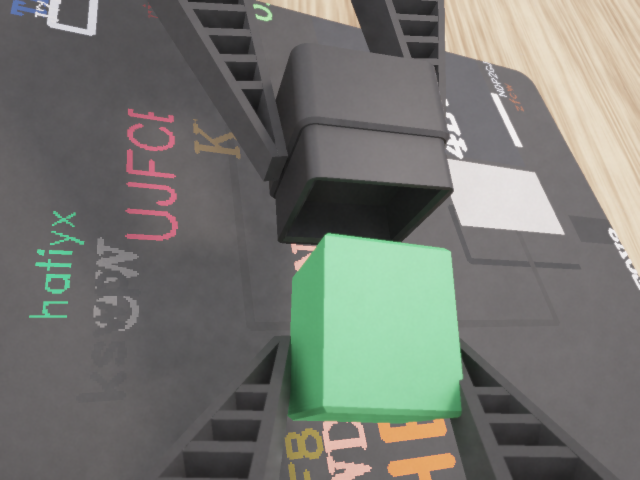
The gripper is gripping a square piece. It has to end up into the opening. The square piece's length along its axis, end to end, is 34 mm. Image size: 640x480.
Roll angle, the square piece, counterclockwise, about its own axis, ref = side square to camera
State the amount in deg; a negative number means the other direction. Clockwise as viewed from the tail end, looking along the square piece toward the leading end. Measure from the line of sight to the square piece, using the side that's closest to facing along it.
-21.5
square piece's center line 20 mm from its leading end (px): (367, 349)
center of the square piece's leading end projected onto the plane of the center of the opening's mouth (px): (359, 218)

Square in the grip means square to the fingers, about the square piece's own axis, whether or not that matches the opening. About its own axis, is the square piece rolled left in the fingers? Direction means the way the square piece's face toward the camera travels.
no
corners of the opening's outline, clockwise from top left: (317, 182), (443, 192), (391, 244), (286, 240)
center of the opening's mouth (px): (359, 217)
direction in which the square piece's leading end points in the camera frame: [0.01, -0.92, 0.39]
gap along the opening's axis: 11 mm
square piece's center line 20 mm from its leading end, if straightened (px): (376, 348)
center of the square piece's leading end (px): (365, 261)
